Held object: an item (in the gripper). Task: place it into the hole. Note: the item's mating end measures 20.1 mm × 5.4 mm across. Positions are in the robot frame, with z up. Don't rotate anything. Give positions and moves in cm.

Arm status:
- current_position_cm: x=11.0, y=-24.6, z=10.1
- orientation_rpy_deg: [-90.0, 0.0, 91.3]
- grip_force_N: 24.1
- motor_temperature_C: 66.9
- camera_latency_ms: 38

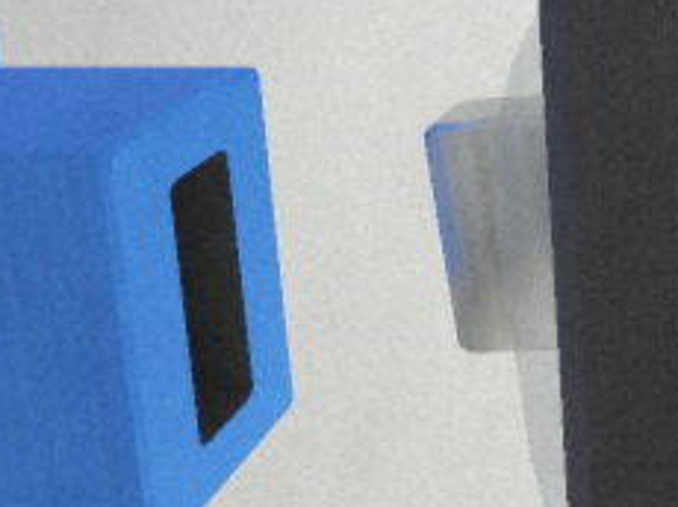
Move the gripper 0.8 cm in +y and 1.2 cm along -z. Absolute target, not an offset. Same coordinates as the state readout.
x=11.0, y=-23.8, z=8.9
